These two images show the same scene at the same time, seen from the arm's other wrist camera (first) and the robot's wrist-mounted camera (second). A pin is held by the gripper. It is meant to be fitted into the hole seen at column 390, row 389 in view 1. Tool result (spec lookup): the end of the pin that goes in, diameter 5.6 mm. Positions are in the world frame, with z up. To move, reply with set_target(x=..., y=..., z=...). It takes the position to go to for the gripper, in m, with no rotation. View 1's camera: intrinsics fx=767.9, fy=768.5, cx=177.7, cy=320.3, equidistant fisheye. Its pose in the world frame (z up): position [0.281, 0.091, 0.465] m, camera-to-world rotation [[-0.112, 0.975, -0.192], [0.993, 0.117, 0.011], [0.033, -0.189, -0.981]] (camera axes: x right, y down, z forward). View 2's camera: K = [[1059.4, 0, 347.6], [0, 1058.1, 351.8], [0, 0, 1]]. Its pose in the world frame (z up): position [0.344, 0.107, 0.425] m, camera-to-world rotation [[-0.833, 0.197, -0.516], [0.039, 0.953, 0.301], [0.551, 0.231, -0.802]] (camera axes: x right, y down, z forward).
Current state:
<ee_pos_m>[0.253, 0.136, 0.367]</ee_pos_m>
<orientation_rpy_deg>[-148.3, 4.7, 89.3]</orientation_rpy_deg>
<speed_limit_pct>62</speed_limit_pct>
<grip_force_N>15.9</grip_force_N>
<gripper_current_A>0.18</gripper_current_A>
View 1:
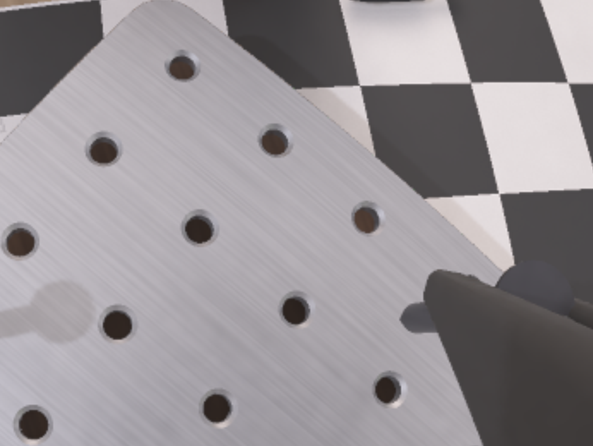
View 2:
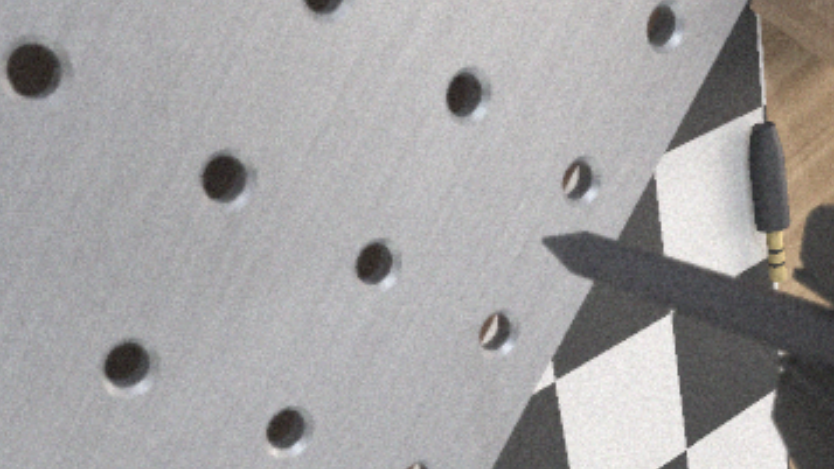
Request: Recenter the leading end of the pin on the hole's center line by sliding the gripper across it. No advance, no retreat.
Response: set_target(x=0.265, y=0.143, z=0.366)
